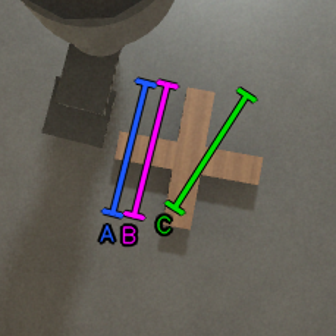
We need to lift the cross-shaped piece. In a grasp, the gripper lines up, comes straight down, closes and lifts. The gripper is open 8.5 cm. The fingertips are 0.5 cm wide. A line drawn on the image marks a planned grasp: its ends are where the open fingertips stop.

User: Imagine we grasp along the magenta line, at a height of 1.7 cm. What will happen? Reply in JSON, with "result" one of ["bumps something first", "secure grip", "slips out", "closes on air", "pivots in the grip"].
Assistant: {"result": "secure grip"}
